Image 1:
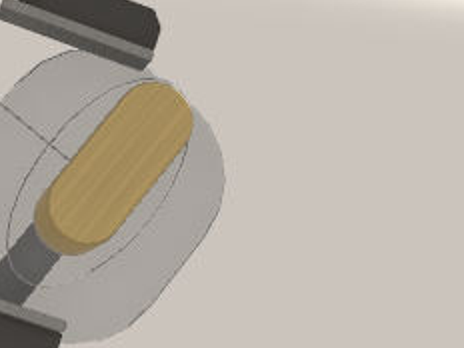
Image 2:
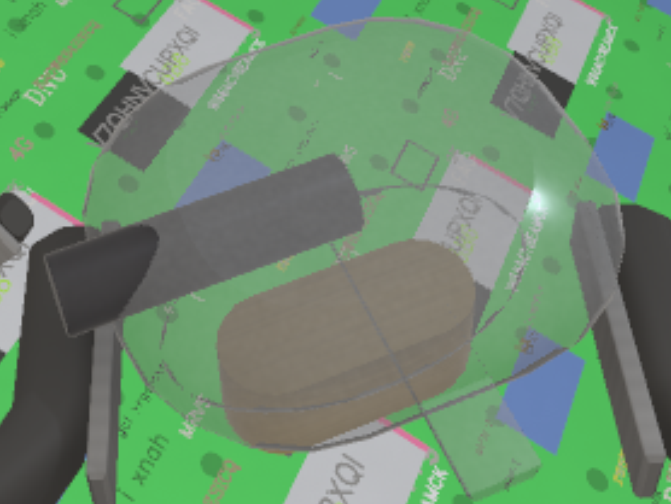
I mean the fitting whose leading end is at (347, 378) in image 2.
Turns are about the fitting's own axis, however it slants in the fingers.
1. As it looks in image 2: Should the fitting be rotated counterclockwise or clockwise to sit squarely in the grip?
Clockwise
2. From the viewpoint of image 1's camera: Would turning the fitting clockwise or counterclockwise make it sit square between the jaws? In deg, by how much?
Counterclockwise, 21°
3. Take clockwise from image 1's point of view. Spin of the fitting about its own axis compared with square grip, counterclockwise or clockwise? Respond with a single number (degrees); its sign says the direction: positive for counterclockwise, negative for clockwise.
-21
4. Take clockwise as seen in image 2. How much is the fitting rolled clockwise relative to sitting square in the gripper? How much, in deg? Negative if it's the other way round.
-21
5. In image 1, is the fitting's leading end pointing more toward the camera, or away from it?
Toward
